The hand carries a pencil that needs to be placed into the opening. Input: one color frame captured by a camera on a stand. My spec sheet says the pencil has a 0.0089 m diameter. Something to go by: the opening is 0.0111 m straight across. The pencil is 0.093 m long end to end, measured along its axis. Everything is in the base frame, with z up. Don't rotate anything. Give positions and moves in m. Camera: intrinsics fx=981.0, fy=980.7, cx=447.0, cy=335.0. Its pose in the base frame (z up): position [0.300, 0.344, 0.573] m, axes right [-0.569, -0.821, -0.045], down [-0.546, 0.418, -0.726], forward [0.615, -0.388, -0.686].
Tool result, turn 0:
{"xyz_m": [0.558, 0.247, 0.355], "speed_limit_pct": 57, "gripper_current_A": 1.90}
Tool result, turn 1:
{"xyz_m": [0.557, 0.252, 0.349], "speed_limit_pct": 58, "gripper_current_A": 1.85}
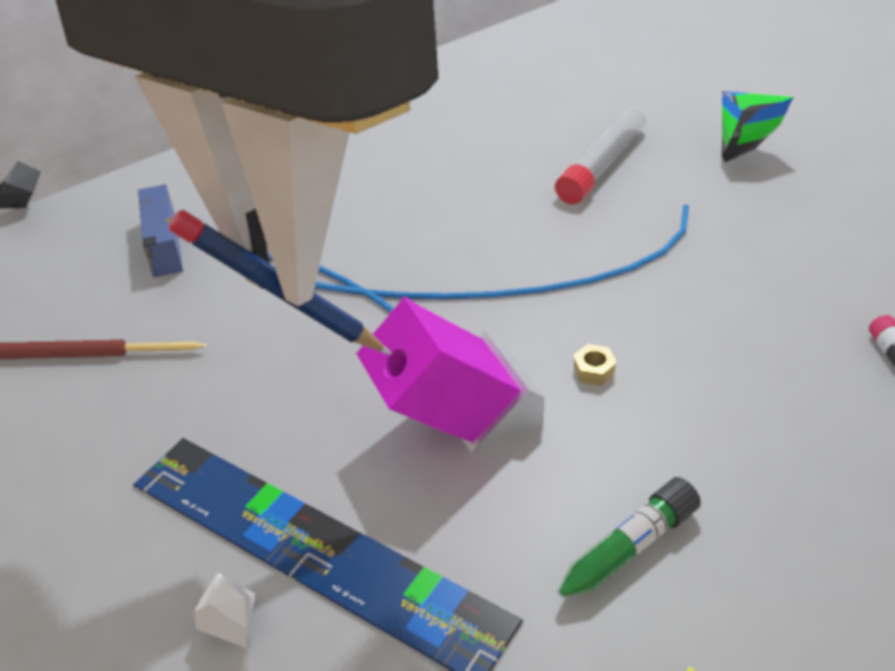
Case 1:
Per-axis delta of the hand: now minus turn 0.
[-0.001, 0.005, -0.006]
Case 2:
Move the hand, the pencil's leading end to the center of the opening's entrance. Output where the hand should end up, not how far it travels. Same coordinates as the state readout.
[0.559, 0.249, 0.341]
